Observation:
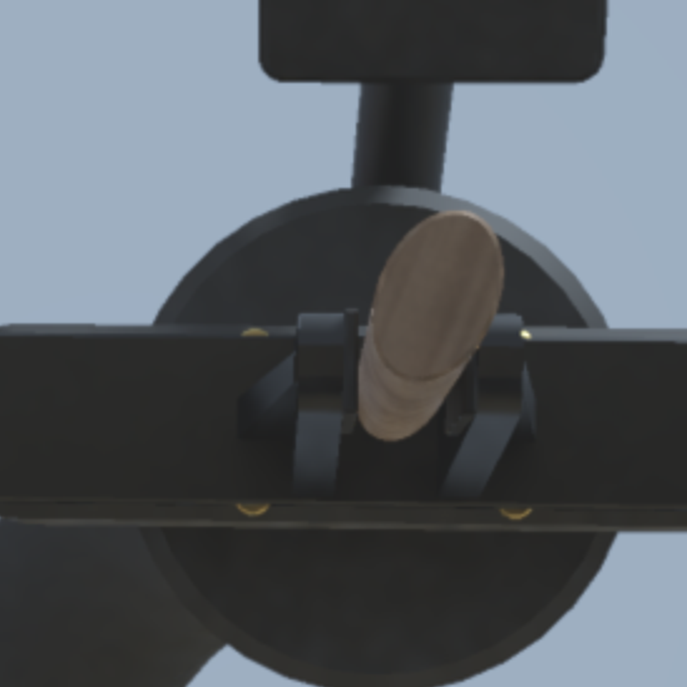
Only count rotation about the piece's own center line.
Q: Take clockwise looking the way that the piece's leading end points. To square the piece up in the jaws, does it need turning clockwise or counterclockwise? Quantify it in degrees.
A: 22° clockwise

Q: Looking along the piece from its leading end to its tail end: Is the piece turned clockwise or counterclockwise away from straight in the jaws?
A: Clockwise

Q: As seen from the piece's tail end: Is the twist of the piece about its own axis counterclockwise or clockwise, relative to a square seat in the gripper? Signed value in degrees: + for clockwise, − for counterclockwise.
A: -22

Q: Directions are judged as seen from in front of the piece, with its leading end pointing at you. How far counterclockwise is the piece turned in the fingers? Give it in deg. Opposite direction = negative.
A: -22
